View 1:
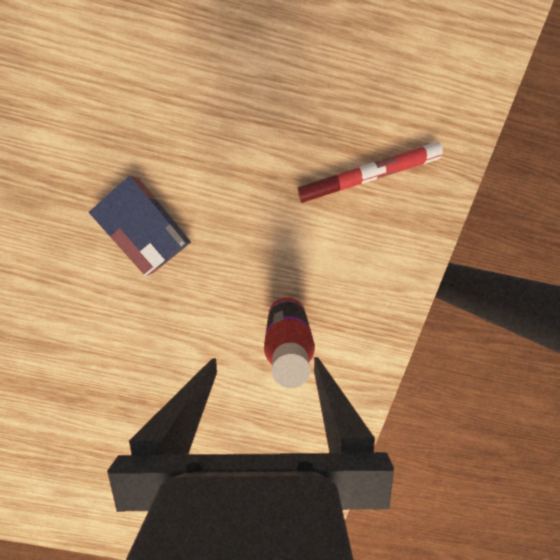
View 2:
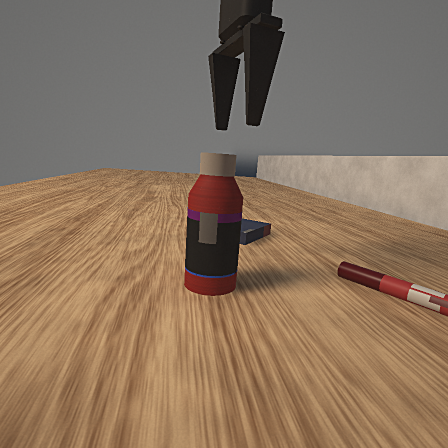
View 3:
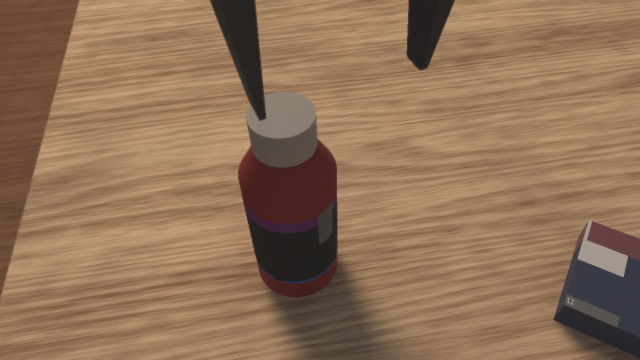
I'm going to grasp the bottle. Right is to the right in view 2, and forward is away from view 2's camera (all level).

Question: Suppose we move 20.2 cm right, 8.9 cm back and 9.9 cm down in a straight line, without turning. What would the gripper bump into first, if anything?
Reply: Nothing
